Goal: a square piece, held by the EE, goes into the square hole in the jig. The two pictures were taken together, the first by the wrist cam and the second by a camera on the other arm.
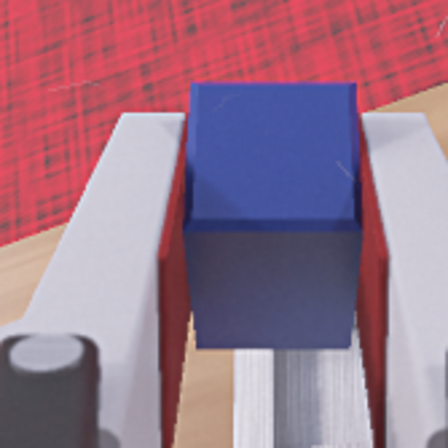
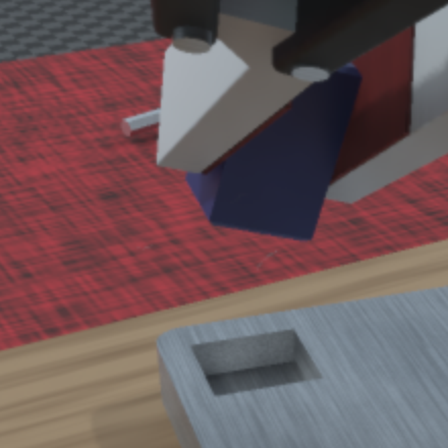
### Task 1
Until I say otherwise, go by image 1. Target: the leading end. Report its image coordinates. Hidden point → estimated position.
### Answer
[273, 281]
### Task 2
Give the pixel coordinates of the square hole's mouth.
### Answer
[338, 373]
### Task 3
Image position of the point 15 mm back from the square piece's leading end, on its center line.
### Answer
[273, 218]
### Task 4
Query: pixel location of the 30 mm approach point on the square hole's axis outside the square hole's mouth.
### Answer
[264, 272]
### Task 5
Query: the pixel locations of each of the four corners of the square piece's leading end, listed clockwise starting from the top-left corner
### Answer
[209, 222], [336, 222], [341, 345], [205, 345]
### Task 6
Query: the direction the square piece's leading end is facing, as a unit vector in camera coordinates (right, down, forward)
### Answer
[0.00, 0.64, 0.77]
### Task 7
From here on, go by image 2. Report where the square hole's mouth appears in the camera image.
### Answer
[255, 361]
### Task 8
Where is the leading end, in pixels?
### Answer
[246, 214]
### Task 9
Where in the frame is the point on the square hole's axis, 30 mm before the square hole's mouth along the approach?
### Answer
[245, 197]
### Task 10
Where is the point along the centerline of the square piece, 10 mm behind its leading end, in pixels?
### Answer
[263, 156]
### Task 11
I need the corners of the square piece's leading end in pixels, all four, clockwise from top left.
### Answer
[190, 187], [278, 204], [303, 241], [211, 225]
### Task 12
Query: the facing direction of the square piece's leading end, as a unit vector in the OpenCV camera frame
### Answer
[-0.33, 0.86, 0.39]
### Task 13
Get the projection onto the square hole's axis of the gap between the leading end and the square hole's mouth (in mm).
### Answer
26.9
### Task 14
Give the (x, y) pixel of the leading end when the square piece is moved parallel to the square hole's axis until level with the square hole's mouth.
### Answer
[255, 360]
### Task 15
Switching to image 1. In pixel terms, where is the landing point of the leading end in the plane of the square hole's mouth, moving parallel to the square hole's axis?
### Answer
[338, 370]
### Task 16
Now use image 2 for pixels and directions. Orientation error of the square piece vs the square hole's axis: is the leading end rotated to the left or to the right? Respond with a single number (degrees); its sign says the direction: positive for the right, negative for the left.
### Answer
-18
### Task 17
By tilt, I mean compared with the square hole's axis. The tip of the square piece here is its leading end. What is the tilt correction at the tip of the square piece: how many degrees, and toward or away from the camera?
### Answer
4° away from the camera
